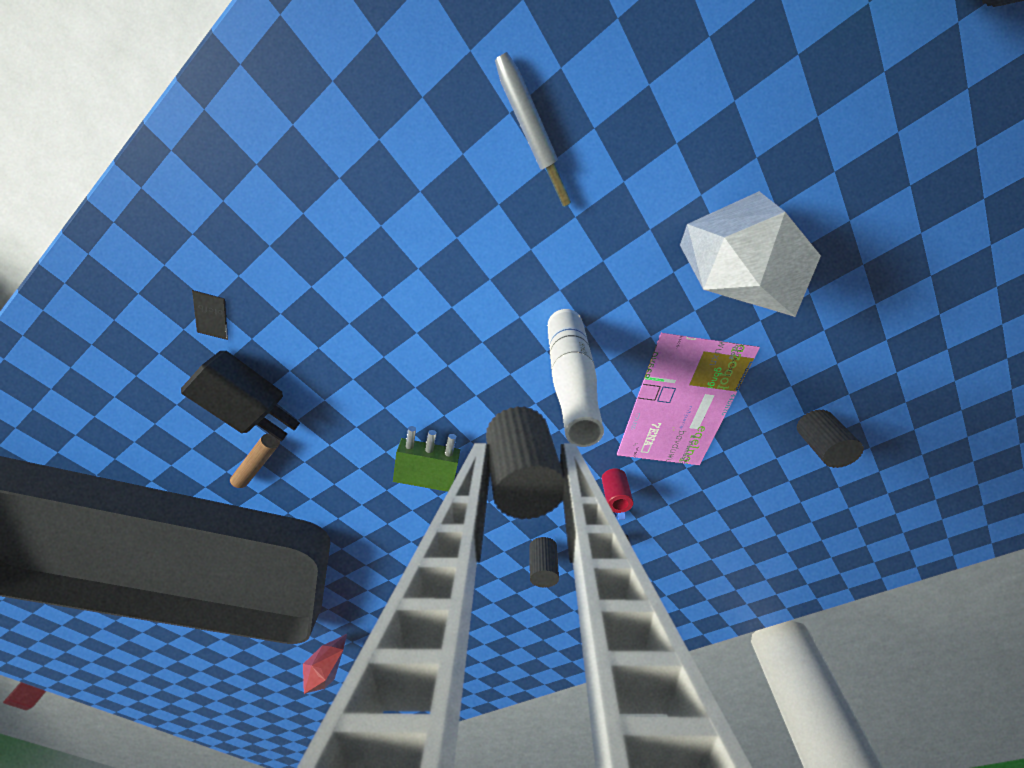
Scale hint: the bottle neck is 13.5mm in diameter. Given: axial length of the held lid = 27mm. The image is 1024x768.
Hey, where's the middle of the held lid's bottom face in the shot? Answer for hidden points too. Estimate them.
(517, 432)
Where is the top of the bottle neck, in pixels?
(584, 432)
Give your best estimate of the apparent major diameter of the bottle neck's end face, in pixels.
39
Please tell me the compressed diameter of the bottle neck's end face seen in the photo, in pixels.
30
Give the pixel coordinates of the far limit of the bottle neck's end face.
(585, 447)
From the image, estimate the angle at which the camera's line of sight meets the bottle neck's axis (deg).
40
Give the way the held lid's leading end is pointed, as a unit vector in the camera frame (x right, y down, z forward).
[-0.14, -0.52, 0.84]
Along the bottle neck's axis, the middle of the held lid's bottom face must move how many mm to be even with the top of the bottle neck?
6.8 mm
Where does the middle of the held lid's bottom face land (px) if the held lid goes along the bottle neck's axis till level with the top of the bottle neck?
(517, 419)
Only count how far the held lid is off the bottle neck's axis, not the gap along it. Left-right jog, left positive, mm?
-22.5 mm
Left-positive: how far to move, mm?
-22.5 mm
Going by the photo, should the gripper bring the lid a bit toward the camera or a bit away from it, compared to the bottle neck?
A bit away from the camera, 8.0 mm.
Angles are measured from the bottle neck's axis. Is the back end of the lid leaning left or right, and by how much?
Right, 9°
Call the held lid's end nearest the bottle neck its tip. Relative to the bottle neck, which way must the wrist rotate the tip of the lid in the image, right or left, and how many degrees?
Right, 9 degrees
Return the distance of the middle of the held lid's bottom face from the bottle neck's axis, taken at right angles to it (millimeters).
23.9
